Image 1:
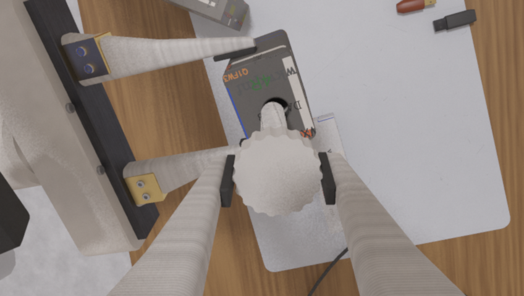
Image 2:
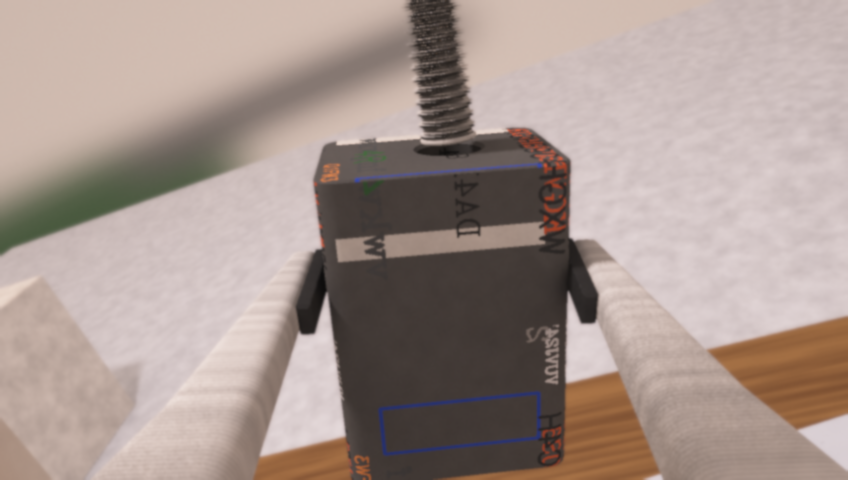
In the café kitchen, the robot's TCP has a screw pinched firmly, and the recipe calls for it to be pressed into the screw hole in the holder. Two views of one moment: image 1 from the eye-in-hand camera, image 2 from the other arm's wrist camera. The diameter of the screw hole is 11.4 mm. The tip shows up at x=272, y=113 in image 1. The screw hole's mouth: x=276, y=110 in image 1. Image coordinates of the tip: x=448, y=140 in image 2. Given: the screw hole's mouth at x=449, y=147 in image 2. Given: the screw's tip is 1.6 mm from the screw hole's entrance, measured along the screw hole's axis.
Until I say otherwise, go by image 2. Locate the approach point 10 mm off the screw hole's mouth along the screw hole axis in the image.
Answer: x=446, y=89
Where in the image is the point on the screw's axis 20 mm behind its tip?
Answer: x=432, y=18
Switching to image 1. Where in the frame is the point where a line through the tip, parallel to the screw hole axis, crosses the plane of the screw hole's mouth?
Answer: x=272, y=111
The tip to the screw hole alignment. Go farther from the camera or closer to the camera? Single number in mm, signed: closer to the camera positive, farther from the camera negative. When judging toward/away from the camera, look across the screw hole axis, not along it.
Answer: 0.3
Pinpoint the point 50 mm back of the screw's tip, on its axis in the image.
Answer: x=275, y=157
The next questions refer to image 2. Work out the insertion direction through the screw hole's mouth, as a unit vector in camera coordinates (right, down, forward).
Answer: [0.06, 0.93, 0.36]
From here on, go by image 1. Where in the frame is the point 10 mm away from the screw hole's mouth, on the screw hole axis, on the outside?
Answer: x=276, y=119
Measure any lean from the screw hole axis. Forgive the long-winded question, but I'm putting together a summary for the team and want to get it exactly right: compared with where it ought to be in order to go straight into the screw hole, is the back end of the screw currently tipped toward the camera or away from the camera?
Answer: Toward
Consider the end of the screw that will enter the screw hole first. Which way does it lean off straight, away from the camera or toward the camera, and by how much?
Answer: Away from the camera, 5°
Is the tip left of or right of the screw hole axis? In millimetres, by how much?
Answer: Left, 1.6 mm
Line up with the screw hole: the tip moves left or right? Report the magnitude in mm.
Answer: Right, 1.6 mm
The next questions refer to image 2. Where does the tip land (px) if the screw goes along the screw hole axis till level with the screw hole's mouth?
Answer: x=449, y=149
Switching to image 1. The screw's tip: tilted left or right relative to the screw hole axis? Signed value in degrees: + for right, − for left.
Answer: -1
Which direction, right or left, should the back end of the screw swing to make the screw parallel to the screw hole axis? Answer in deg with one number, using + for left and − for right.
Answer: 1
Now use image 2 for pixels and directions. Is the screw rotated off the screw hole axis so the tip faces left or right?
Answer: Right
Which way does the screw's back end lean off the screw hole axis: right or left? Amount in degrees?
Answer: Left, 5°
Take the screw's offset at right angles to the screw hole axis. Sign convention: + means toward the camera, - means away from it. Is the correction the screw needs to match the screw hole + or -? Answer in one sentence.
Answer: The correction is -.
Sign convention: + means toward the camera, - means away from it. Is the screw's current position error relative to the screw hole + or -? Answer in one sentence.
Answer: The error is +.
